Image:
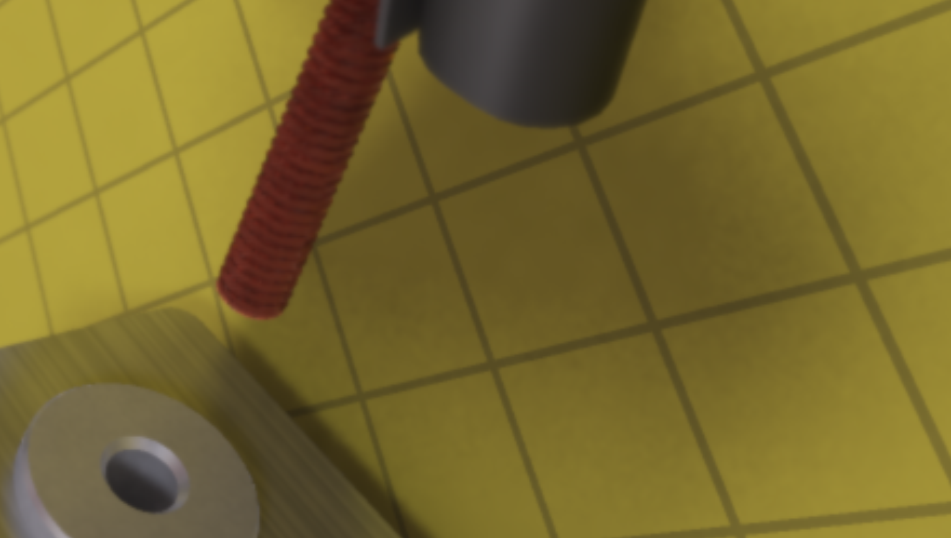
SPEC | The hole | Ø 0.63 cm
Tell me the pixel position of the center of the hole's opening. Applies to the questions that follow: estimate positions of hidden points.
(145, 473)
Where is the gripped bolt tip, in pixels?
(250, 295)
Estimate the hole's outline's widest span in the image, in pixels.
79 px
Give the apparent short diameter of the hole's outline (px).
56 px
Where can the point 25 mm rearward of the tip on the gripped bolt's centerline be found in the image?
(365, 18)
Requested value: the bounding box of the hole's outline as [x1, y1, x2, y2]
[108, 442, 181, 506]
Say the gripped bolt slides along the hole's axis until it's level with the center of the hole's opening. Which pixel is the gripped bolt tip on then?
(171, 455)
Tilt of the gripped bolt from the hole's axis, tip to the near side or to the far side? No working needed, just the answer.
far side
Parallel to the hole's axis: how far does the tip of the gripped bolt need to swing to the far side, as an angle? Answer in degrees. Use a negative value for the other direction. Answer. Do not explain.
-5
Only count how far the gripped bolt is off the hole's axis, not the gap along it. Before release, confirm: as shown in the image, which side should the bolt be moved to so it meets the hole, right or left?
Left
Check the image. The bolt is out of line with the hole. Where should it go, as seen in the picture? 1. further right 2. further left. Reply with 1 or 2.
2
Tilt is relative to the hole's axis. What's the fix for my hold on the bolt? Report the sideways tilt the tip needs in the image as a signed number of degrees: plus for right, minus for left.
-3°
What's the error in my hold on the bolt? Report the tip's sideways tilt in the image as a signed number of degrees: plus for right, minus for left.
3°
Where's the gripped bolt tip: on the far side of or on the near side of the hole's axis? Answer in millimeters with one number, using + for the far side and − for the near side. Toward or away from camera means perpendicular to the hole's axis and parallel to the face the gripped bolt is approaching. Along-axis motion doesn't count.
3.3
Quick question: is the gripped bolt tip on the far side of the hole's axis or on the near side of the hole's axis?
far side
